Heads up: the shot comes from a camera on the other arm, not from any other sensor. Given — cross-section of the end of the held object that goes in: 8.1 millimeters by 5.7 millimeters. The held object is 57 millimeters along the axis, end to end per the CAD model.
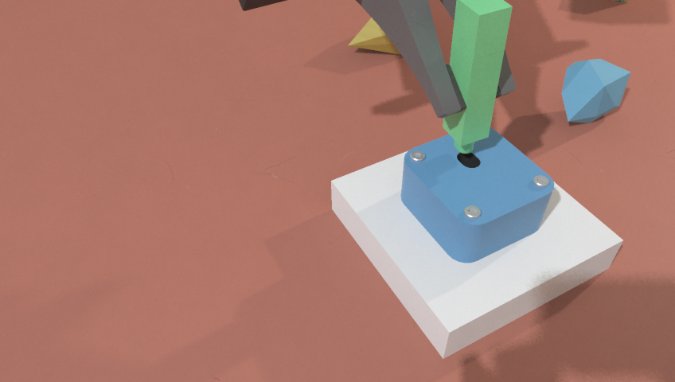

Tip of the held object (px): [463, 146]
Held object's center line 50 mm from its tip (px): [481, 22]
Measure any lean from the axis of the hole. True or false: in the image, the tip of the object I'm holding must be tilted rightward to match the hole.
False
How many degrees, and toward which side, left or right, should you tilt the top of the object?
2 degrees, right
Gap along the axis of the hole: 0.34 cm
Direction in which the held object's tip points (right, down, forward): [0.05, 0.71, 0.70]
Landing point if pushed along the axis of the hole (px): [461, 153]
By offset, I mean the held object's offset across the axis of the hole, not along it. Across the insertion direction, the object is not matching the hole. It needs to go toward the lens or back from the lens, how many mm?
Toward the lens, 2.6 mm.
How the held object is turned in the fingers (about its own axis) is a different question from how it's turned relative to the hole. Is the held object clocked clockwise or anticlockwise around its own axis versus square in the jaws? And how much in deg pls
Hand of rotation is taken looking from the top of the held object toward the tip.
Clockwise, 5°
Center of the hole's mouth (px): [468, 159]
